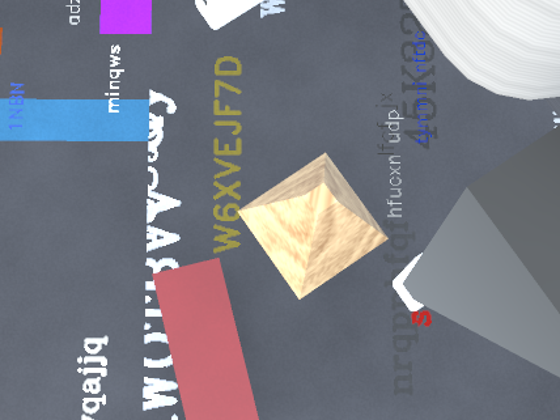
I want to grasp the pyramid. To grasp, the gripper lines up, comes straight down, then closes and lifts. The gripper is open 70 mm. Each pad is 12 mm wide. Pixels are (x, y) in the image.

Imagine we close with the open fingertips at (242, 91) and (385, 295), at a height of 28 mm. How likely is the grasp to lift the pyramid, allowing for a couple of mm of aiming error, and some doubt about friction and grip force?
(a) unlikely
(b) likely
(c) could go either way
c
